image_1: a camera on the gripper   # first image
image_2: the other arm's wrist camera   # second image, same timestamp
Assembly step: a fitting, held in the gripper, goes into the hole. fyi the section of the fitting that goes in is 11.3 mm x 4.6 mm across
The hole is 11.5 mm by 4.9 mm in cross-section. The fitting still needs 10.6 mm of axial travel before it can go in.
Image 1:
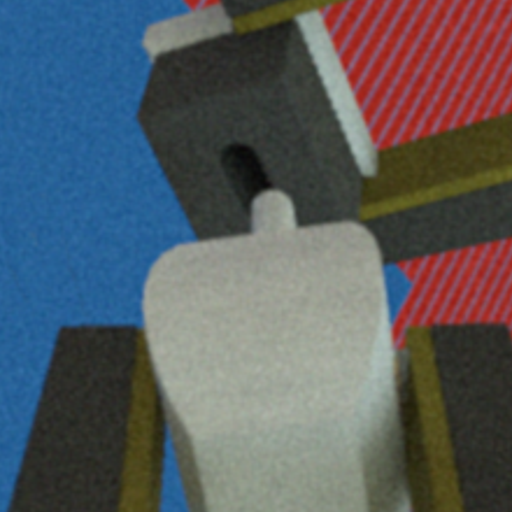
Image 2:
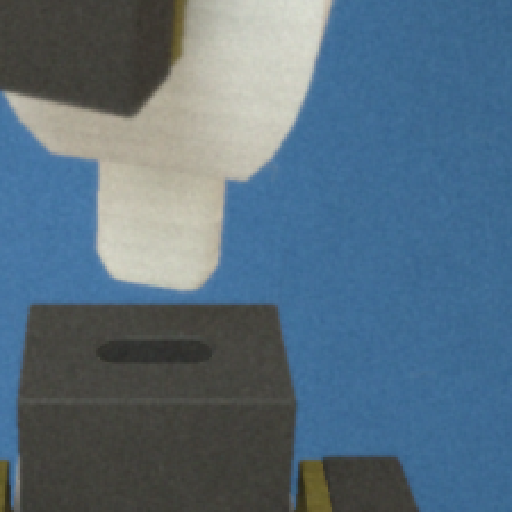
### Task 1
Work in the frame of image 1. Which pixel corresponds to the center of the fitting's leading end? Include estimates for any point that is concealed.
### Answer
[276, 223]
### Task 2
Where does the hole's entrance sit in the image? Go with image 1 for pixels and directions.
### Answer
[248, 183]
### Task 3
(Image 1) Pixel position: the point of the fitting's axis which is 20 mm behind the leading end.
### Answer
[279, 321]
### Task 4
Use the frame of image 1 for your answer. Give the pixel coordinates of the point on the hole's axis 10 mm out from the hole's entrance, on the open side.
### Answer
[239, 230]
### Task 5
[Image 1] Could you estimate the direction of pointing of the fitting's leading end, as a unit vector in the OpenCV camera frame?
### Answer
[0.00, -0.51, 0.86]
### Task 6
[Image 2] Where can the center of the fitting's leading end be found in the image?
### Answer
[156, 274]
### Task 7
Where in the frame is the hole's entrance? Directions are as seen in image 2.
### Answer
[154, 348]
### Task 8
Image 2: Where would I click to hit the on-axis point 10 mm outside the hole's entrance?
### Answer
[155, 257]
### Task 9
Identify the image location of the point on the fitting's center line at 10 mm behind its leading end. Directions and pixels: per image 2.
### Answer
[161, 180]
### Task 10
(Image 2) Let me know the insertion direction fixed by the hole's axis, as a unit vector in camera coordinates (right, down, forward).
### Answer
[0.00, 0.88, 0.48]
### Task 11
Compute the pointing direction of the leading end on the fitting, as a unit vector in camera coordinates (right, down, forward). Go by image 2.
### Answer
[-0.03, 0.81, 0.59]
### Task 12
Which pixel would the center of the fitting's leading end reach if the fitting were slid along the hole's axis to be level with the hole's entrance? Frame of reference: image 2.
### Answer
[155, 372]
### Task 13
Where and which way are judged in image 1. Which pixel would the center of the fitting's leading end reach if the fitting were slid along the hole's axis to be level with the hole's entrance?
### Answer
[283, 174]
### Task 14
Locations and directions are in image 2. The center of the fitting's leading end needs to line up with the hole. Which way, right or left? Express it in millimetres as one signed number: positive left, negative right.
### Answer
0.1
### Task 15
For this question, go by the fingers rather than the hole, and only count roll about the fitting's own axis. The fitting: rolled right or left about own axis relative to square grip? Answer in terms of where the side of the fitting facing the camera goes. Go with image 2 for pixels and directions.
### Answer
right
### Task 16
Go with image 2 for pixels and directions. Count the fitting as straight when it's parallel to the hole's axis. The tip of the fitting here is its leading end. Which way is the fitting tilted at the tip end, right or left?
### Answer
Left
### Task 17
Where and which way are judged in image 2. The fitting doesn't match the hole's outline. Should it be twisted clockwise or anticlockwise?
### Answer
anticlockwise
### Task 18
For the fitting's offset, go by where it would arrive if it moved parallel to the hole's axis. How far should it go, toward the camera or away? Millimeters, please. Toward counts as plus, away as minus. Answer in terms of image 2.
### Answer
-4.7 mm
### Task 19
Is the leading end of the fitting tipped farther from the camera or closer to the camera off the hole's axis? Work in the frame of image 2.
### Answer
farther
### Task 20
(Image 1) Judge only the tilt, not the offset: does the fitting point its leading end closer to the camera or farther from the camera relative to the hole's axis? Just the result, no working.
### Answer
farther
